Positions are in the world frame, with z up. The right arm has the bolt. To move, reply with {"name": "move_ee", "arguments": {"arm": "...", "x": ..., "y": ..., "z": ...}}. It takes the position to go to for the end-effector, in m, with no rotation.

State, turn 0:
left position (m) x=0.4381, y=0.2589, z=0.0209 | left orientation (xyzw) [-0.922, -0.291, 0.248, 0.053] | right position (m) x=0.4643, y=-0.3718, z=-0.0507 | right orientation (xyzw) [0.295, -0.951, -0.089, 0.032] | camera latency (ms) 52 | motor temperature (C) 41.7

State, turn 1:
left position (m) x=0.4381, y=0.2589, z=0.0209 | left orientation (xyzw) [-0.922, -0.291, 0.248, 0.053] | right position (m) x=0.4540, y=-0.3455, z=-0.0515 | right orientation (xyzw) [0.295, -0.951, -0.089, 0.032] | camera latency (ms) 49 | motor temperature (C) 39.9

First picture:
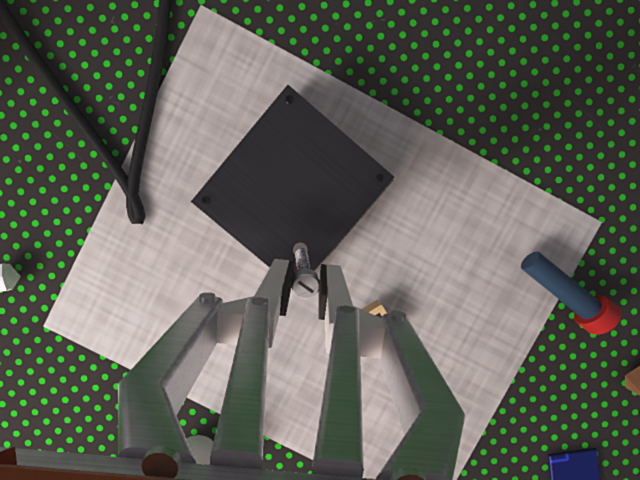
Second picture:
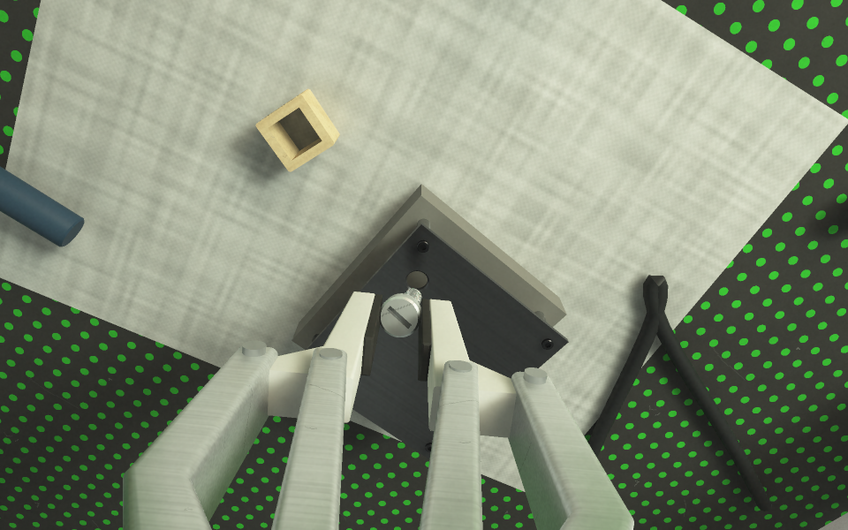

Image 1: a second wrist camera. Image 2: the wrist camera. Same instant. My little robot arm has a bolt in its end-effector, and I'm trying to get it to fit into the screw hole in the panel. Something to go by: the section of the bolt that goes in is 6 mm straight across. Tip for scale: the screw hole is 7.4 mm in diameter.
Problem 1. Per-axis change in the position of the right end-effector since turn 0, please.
x=-0.0103, y=0.0263, z=-0.0008
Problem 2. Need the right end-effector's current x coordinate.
0.4540
